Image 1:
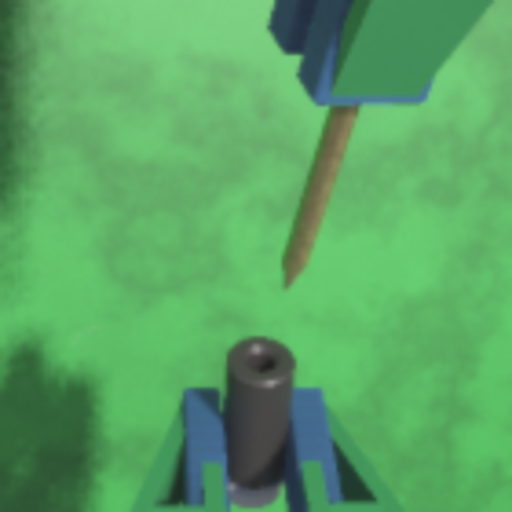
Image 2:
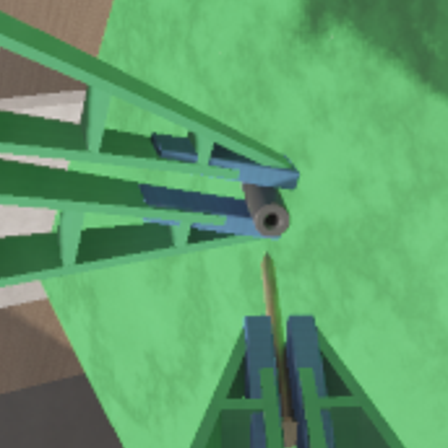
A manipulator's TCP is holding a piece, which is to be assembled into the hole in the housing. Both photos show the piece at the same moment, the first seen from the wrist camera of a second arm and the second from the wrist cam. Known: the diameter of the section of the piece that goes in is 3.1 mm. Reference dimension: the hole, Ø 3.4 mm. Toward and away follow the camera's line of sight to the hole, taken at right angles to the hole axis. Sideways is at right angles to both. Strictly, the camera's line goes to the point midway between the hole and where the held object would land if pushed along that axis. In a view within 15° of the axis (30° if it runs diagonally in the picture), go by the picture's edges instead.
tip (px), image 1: [285, 289]
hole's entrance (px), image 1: [261, 358]
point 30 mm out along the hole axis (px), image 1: [276, 166]
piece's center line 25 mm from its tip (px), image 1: [341, 119]
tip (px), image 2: [266, 252]
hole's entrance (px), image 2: [273, 221]
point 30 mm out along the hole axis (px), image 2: [296, 279]
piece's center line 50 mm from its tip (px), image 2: [284, 409]
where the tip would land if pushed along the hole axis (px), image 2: [256, 224]
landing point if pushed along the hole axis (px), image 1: [277, 379]

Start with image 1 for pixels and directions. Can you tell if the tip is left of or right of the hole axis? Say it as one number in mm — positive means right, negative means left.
2.2

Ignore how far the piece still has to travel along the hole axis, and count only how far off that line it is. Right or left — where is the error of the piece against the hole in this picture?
Right

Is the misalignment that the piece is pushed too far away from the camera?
No

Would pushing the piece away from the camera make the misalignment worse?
No

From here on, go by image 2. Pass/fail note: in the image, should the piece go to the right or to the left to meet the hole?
To the right

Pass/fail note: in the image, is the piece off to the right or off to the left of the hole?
Off to the left
